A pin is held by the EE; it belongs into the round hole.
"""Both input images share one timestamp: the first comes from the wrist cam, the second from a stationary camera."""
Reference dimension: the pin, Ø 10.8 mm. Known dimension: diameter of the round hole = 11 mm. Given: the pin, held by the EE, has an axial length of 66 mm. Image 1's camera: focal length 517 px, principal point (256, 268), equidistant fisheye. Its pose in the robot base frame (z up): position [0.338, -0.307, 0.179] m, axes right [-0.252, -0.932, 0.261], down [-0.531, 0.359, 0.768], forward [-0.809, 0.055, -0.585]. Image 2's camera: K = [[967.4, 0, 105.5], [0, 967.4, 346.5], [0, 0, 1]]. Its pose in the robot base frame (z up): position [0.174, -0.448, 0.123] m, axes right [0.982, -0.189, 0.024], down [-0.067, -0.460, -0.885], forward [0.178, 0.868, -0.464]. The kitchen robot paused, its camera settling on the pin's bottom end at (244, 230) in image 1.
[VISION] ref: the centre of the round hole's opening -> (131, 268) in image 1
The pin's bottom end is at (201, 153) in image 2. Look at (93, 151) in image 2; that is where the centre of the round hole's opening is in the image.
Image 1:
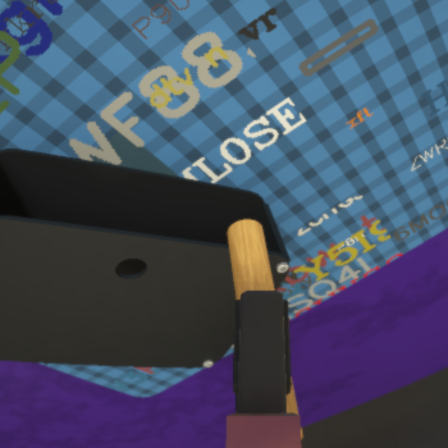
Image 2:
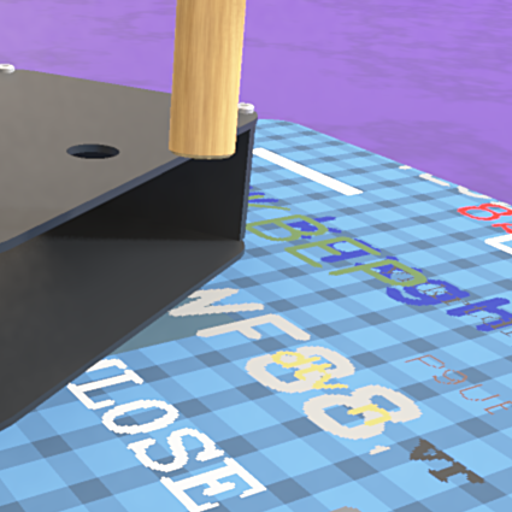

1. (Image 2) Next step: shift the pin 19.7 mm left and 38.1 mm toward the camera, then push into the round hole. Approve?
Not yet. That move goes the wrong way. Swing the pin's tail end 7° toward the camera, pivoting on its leading end. Shift the pin 19.7 mm left and 38.1 mm away from the camera. Then push it straight in.

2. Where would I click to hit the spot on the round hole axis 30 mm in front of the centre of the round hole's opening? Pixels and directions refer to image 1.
(143, 343)

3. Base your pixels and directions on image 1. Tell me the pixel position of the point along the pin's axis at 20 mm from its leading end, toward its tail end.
(253, 283)

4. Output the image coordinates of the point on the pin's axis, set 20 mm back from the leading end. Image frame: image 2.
(209, 25)

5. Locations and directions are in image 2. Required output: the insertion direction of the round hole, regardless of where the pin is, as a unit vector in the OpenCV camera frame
[-0.02, 0.89, 0.46]

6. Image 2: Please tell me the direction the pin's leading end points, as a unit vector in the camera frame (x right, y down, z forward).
[-0.03, 0.94, 0.35]

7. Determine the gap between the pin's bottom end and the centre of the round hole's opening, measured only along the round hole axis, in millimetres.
11.4 mm

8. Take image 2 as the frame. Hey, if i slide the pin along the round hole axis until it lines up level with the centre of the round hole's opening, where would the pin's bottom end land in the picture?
(196, 219)

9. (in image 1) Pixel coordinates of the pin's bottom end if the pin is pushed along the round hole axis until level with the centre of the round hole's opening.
(235, 204)

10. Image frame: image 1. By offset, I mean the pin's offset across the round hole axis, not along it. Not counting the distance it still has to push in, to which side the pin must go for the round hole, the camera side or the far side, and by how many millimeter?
To the far side, 19.3 mm.

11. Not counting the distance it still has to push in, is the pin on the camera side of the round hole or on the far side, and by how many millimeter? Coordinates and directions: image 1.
On the camera side, 19.3 mm.
